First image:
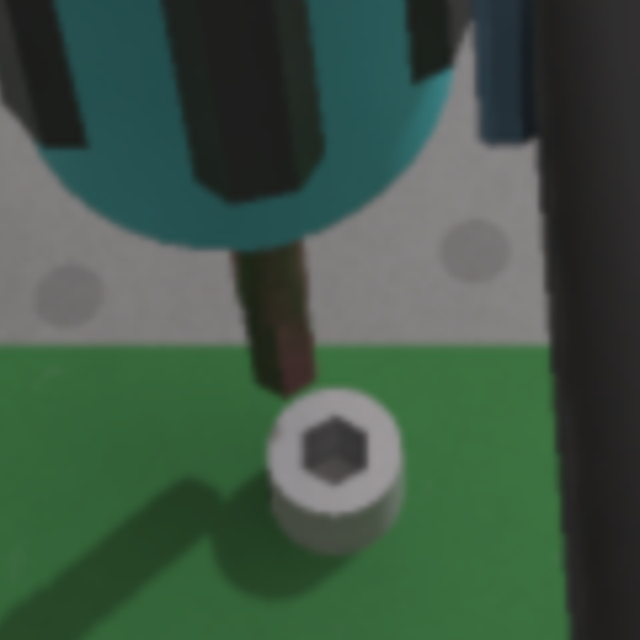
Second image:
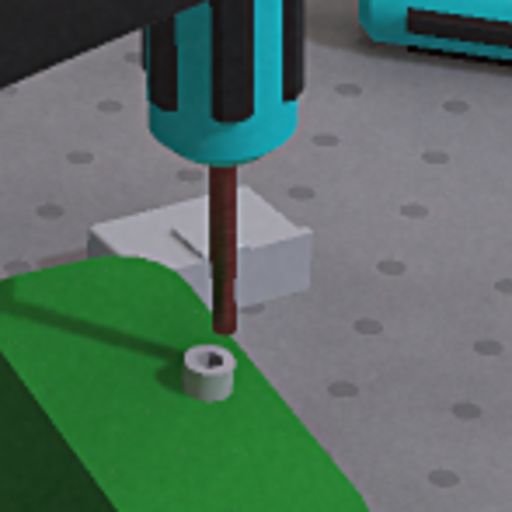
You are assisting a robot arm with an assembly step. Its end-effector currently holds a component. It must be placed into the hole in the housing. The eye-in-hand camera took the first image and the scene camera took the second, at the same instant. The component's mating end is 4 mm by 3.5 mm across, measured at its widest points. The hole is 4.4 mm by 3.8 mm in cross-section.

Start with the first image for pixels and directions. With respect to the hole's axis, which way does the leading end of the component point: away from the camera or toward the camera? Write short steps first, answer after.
Leading end at [285, 367]
30 mm back along its center line: [245, 114]
If it were straight, that would be at [267, 68]
The difference has a component of 42.6 px toward the camera
At about 17.28 px/mm, that's 42.6 / 17.28 = 2.5 mm
Its tail end leans asin(2.5 / 30) = 5° that way, so its leading end points away from the camera
Answer: Away
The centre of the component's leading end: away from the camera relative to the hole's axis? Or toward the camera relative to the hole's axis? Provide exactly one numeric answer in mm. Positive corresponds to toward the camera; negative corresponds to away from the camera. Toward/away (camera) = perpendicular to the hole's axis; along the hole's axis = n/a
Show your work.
The first image: leading end at [285, 367], hole at [334, 450]
The second image: leading end at [224, 329], hole at [209, 359]
Let g be the gap along the axis, d the offset away from the first image's camera, and s the offset to the right in the first image
s ≈ -2.5 mm
In the first image it looks 4.6 mm out along the axis: 0.46 g + 0.89 d + 0.01 s = 4.6
In the second image it looks 4.7 mm out along the axis: 0.81 g + 0.33 d - 0.49 s = 4.7
Solving: g = 2.8 mm, d = 3.8 mm
Answer: -3.8
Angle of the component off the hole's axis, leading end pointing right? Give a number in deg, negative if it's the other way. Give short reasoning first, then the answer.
Leading end at [285, 367]
30 mm back along its center line: [245, 114]
If it were straight, that would be at [267, 68]
The difference has a component of 23.6 px left
At about 20.15 px/mm, that's 23.6 / 20.15 = 1.2 mm
Its tail end leans asin(1.2 / 30) = 2° that way, so its leading end points right
Answer: 2
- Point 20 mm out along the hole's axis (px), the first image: [326, 265]
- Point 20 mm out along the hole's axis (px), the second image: [221, 248]
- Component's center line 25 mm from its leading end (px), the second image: [223, 189]
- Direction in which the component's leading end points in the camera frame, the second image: [0.06, 0.83, 0.56]
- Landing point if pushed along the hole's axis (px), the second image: [222, 344]
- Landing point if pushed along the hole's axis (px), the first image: [286, 392]
